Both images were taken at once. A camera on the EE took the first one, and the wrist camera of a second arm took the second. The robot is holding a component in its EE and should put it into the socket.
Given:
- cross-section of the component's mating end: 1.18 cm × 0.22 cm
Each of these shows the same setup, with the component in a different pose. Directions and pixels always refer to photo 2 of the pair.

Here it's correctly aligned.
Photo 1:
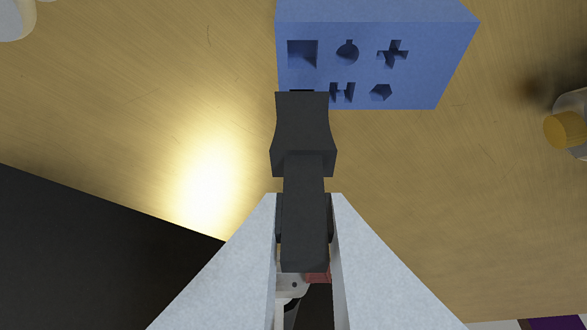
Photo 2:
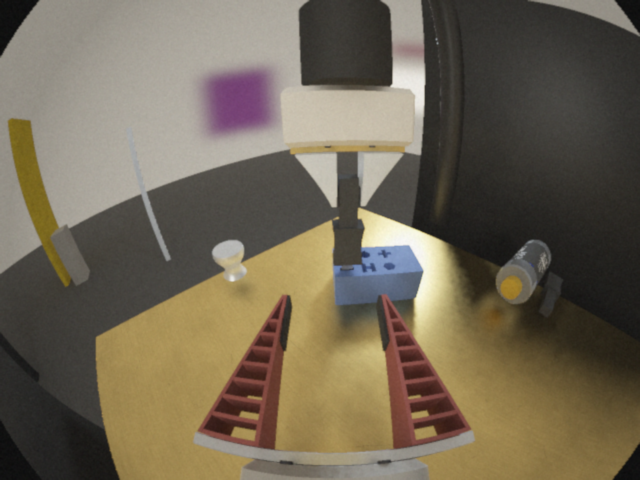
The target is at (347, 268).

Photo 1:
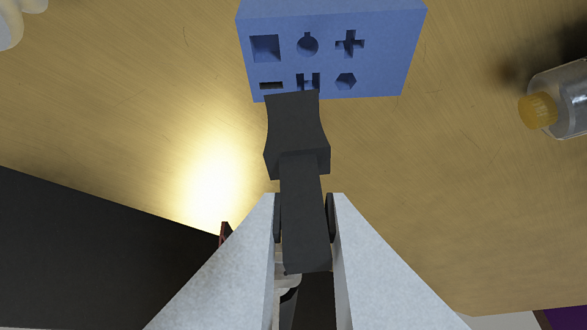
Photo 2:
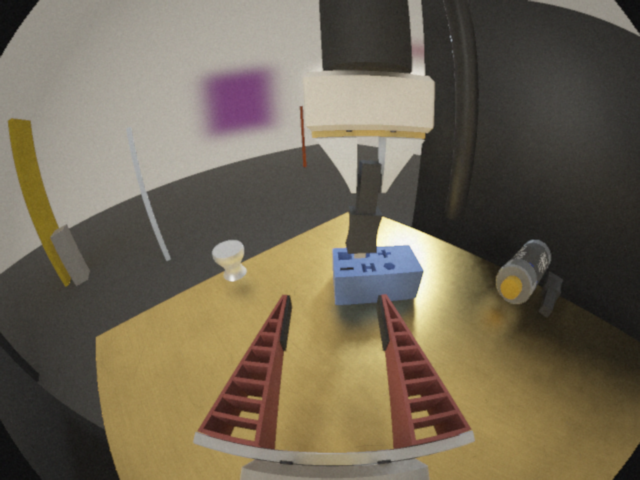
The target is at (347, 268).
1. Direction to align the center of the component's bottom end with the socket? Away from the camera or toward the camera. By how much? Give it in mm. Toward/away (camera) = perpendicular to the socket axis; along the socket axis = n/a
4.1 mm toward
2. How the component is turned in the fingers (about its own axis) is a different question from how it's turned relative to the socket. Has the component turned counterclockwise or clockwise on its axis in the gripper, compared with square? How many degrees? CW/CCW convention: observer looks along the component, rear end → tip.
5 deg counterclockwise
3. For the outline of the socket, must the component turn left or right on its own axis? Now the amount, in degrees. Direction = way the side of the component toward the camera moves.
2 deg left
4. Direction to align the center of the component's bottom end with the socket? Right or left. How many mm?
12.5 mm left
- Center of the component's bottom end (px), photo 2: (359, 257)
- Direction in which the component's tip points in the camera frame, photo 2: [-0.03, 0.85, 0.53]

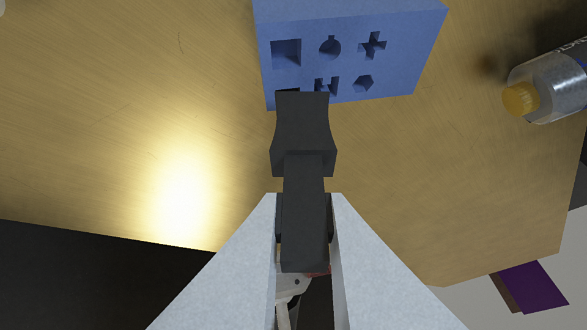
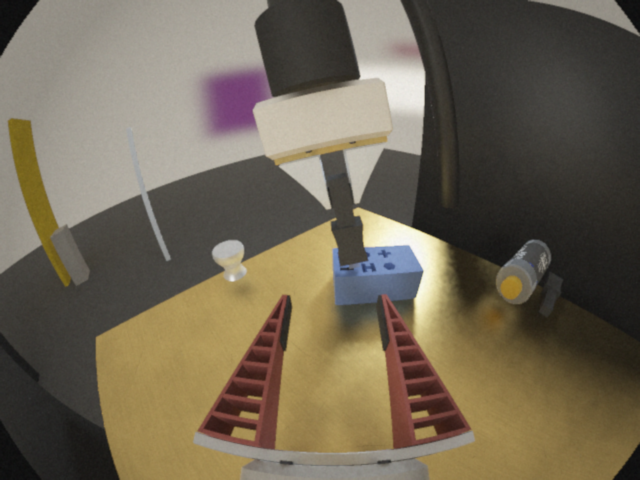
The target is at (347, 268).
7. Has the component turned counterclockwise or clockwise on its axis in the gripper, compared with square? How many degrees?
0 deg
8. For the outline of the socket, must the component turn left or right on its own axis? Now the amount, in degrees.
0 deg
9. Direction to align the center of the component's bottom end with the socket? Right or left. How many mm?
8.1 mm left
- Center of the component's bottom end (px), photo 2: (354, 267)
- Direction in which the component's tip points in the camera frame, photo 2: [0.21, 0.84, 0.51]

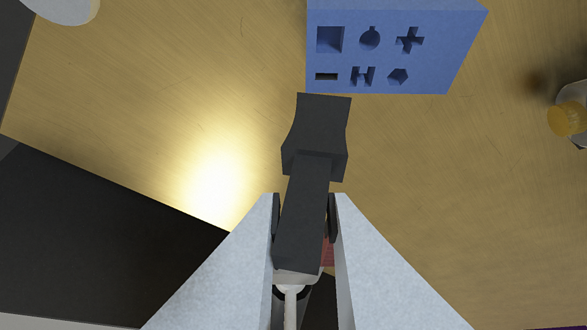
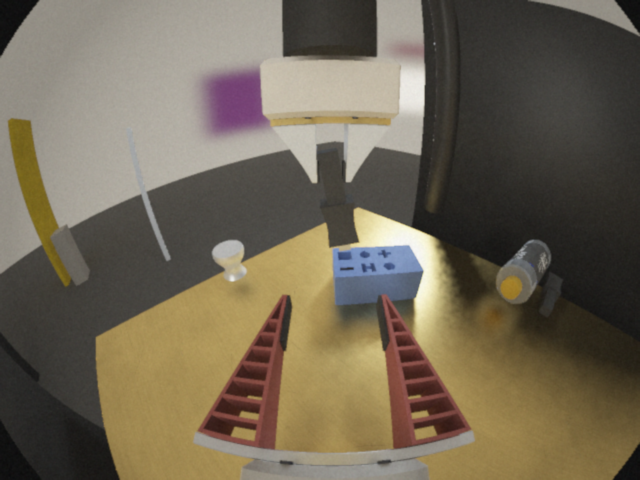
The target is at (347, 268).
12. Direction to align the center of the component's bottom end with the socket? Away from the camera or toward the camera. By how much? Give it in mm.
0.5 mm toward
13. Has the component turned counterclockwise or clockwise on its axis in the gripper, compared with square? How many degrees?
0 deg
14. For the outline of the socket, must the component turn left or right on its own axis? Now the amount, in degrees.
0 deg
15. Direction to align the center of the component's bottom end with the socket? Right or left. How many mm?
2.3 mm right
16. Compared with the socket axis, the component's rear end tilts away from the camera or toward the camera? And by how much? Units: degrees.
1 deg toward
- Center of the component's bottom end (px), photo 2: (345, 249)
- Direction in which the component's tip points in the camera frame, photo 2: [0.18, 0.83, 0.53]

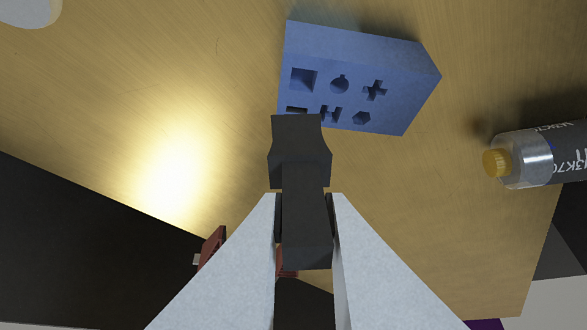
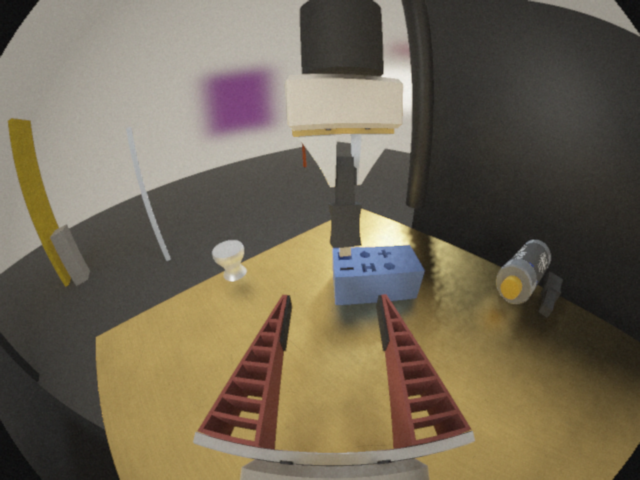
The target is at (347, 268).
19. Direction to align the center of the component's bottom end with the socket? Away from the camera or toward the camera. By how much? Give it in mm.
3.6 mm toward
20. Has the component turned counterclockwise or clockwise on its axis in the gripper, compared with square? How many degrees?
0 deg
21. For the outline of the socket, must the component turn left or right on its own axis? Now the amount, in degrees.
9 deg left
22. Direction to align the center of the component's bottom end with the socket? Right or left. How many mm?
1.9 mm right
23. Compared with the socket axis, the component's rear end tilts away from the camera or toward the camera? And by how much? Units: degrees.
15 deg away
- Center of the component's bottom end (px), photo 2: (345, 255)
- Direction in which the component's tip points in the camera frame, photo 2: [0.03, 0.96, 0.29]

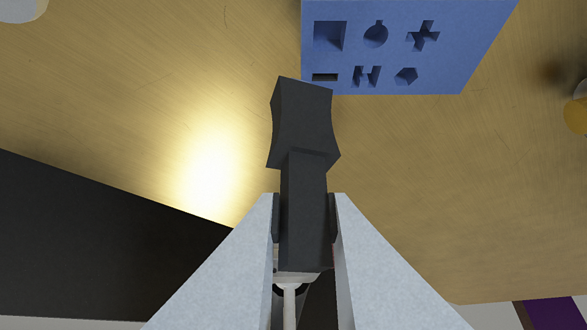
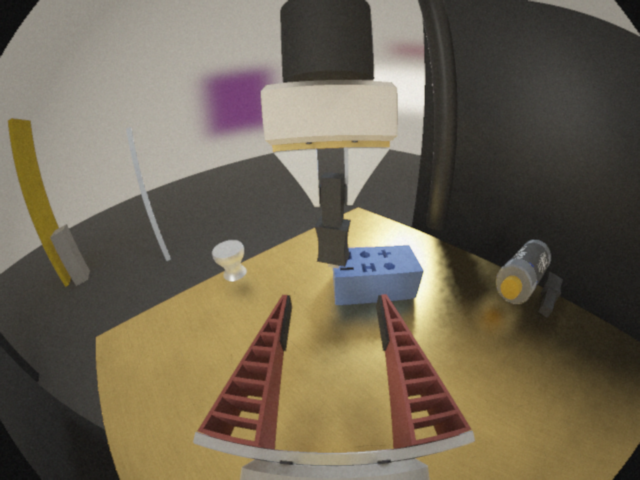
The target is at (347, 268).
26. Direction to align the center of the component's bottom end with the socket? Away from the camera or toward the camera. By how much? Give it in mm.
1.3 mm away
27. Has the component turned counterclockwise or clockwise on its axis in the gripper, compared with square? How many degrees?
19 deg clockwise
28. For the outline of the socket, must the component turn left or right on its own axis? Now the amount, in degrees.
19 deg right
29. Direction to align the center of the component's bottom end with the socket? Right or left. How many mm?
14.1 mm right
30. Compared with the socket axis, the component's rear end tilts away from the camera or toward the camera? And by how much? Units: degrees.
4 deg toward
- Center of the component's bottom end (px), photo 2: (333, 267)
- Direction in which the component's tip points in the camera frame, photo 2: [0.02, 0.82, 0.58]
